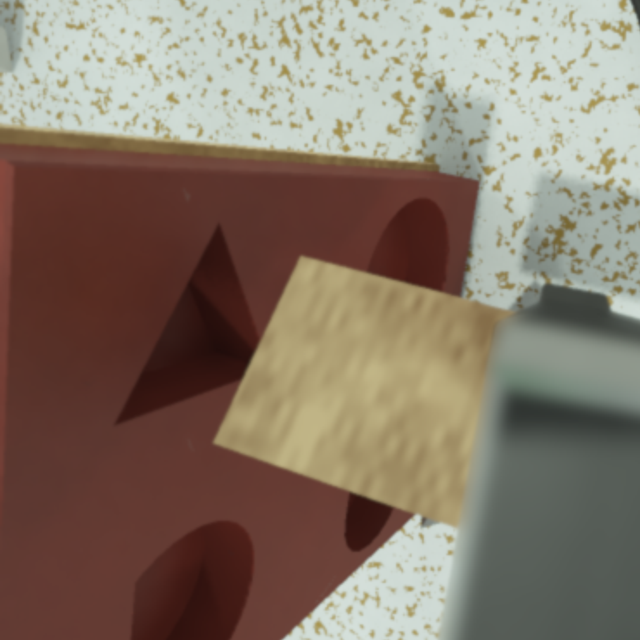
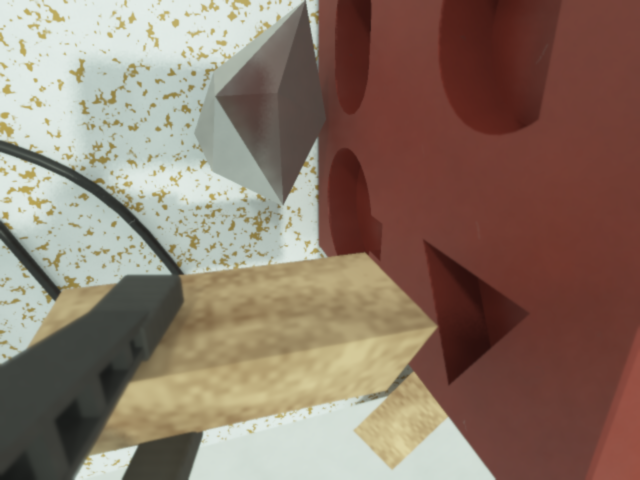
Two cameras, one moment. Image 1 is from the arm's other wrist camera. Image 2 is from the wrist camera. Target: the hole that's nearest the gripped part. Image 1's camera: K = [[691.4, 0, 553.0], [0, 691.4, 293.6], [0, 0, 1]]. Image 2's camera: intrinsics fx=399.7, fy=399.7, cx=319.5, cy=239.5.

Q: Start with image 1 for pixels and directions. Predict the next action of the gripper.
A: It's lined up and straight, so guide it straight in.

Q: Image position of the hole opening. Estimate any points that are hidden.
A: (208,338)

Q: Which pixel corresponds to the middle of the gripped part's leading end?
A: (288,361)

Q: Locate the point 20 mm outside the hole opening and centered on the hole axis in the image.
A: (283,361)

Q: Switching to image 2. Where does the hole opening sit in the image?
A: (459,311)

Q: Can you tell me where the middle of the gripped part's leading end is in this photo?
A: (391,321)

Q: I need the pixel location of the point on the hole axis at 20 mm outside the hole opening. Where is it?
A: (395,322)

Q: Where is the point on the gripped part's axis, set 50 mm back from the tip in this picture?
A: (199,355)

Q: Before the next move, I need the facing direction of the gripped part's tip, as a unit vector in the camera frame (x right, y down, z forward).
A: [0.96, -0.11, 0.26]

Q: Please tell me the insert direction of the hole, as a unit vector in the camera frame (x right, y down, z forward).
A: [0.96, -0.11, 0.26]

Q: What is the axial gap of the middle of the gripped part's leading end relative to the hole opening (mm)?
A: 20.7 mm

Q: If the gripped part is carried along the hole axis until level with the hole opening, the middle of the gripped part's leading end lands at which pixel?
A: (458,310)

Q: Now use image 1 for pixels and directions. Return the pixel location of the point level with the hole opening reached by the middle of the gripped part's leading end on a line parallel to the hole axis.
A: (210,337)

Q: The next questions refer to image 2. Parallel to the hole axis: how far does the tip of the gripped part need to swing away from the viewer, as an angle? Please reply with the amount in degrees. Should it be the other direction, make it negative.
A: 0
